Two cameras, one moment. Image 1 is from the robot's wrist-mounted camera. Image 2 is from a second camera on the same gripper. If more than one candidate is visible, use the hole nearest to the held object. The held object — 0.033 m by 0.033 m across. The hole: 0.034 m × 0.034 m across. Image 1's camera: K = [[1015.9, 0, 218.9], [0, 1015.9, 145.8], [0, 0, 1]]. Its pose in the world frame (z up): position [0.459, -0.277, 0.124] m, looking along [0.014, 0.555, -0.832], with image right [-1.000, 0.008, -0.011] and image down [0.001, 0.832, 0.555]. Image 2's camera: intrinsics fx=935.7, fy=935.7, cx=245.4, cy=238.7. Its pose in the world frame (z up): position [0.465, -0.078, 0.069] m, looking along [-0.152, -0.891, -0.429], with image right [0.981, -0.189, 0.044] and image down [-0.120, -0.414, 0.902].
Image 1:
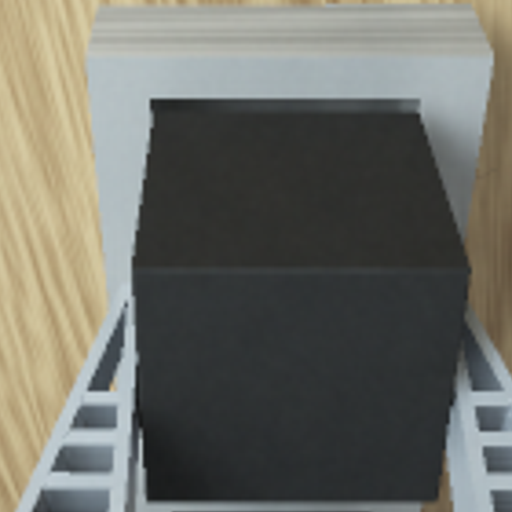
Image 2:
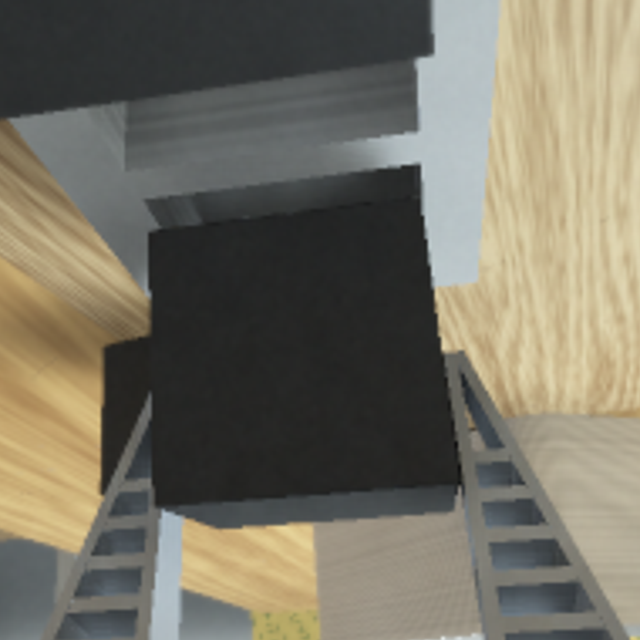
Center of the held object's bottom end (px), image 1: (282, 219)
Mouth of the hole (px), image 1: (281, 206)
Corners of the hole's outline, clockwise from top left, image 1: (150, 98), (420, 98), (396, 300), (161, 300)
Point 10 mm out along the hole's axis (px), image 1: (284, 254)
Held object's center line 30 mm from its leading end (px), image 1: (294, 378)
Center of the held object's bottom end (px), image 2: (299, 259)
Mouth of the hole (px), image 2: (298, 240)
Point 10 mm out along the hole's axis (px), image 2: (303, 308)
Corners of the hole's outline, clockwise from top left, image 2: (142, 199), (421, 163), (426, 273), (205, 298)
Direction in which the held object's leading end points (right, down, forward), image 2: [-0.05, -0.93, 0.37]
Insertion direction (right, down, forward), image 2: [-0.04, -0.90, 0.43]
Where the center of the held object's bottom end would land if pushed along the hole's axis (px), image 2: (298, 240)
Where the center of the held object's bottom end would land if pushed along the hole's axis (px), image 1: (281, 206)
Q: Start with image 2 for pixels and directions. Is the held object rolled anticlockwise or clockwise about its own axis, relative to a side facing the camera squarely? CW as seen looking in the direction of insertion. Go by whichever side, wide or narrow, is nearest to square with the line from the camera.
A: Anticlockwise
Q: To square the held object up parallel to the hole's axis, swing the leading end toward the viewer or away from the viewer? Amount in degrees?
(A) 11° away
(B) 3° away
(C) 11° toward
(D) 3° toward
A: B
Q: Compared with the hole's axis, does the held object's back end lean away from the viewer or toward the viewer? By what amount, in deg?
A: Away, 3°
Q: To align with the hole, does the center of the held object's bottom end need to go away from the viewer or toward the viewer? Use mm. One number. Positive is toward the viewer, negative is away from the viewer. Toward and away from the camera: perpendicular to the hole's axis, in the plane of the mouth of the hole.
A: 0.0
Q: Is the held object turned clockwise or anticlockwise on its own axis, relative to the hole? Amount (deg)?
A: 0°
